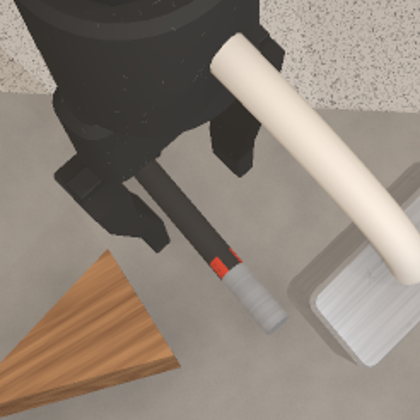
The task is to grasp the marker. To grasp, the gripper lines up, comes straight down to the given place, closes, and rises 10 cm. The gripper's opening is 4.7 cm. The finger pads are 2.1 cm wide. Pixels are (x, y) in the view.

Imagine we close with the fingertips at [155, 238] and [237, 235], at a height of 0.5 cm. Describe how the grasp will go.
It's held firmly, and lifts cleanly.
